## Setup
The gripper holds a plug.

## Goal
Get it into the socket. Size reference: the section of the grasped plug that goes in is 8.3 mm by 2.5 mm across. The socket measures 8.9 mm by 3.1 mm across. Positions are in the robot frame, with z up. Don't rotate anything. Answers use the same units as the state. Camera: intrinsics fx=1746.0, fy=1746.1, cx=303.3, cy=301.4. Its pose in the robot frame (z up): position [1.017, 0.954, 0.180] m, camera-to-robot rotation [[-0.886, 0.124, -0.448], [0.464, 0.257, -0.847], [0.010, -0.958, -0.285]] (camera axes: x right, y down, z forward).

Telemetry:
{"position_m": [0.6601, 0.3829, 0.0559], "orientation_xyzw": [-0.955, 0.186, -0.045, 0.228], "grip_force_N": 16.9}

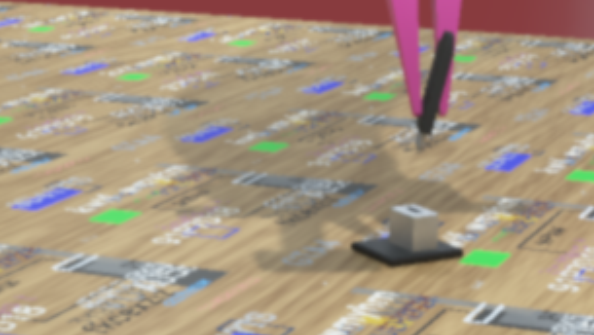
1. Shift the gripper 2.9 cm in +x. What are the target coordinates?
[0.6891, 0.3829, 0.0559]
